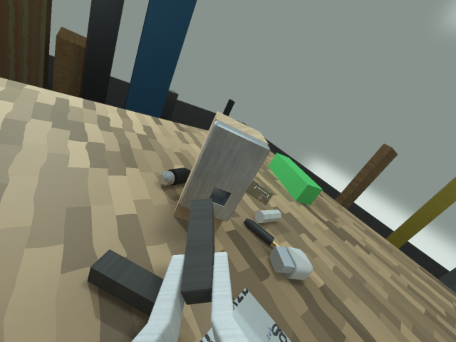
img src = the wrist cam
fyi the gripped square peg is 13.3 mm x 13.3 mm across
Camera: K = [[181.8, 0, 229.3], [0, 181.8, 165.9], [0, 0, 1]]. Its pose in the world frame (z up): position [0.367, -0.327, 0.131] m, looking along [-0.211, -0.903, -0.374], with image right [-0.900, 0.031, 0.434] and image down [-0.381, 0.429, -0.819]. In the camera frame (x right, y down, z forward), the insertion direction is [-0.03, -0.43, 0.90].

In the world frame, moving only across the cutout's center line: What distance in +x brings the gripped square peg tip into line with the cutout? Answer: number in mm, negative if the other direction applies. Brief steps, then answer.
Move right ≈ 11.6 mm, along [-0.95, 0.00, 0.33]
Move away from the camera ≈ 12.3 mm, along [-0.33, 0.00, -0.95]
x: 11.6 × -0.95 + 12.3 × -0.33 = -15.1 mm
Final answer: -15.1

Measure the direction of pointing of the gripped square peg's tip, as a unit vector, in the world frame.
[0.12, -0.99, 0.12]

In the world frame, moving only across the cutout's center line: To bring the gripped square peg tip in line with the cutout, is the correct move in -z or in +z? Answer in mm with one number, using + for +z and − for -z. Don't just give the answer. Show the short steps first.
Move right ≈ 11.6 mm, along [-0.95, 0.00, 0.33]
Move away from the camera ≈ 12.3 mm, along [-0.33, 0.00, -0.95]
z: 11.6 × 0.33 + 12.3 × -0.95 = -7.9 mm
Final answer: -7.9

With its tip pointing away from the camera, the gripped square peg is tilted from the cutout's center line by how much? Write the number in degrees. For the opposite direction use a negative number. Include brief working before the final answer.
Tip at (203, 205)
50 mm back along its center line: (199, 289)
If it were straight, that would be at (191, 279)
The difference has a component of 11.0 px away from the camera
At about 1.44 px/mm, that's 11.0 / 1.44 = 7.6 mm
Its rear end leans asin(7.6 / 50) = 9° that way, so its tip points toward the camera
Final answer: -9

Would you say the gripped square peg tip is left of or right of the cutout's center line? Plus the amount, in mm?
11.6 mm left

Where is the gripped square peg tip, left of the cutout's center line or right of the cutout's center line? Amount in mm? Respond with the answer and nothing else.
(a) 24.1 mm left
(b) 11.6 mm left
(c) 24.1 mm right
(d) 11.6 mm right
b

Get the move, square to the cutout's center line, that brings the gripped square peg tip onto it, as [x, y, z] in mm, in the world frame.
[-15.0, 0.0, -7.8]

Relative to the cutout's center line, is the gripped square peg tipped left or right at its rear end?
Right

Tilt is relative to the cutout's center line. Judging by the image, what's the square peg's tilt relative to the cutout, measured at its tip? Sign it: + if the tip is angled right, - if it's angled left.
-4°

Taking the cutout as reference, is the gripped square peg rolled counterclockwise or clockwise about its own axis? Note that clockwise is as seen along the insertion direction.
Counterclockwise

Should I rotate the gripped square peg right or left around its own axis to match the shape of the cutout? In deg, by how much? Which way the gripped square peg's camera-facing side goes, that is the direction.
29 degrees right

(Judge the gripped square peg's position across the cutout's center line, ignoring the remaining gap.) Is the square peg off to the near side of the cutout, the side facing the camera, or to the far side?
near

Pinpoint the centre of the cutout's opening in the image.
(219, 197)

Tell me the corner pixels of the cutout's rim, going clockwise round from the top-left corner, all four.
(215, 187), (231, 193), (223, 206), (208, 200)

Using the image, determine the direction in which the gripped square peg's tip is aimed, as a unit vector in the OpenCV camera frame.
[-0.09, -0.57, 0.82]

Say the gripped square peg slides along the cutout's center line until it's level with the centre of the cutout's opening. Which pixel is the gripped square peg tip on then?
(206, 183)
